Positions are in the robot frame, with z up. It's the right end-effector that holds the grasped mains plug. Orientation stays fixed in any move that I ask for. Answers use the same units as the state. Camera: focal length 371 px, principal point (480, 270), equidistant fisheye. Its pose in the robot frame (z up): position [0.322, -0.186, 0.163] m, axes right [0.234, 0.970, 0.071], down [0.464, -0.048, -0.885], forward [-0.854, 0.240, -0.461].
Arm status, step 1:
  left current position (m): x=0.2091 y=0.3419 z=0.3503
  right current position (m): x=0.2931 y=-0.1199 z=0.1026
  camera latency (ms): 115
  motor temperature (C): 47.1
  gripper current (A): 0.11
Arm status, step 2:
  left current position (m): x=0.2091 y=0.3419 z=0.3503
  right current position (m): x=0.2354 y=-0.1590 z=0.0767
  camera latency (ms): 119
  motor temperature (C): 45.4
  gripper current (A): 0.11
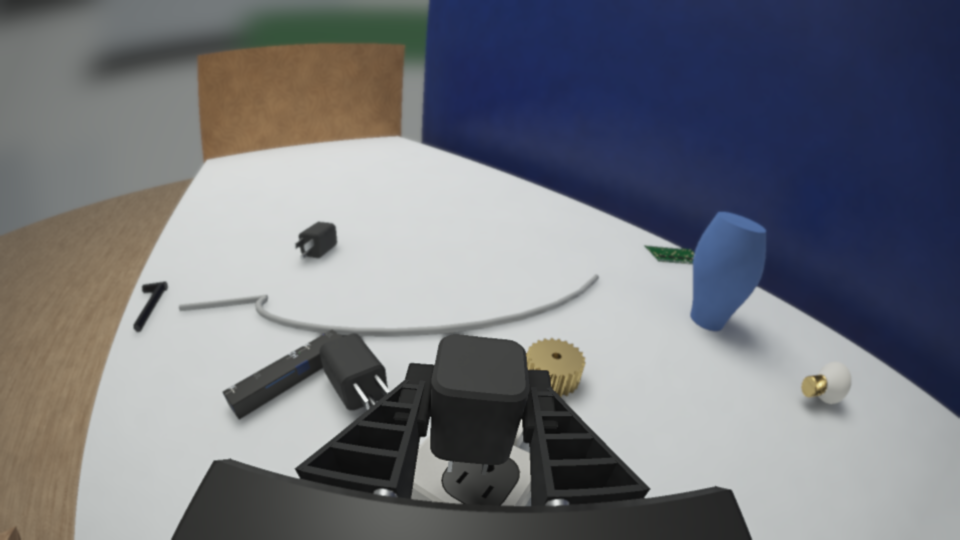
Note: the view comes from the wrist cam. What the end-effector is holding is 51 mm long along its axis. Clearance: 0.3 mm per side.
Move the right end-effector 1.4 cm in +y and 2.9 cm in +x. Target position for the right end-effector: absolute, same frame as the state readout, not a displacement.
x=0.2644 y=-0.1450 z=0.0767
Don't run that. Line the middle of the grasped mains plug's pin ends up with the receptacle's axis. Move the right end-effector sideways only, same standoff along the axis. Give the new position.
x=0.2353 y=-0.1522 z=0.0767
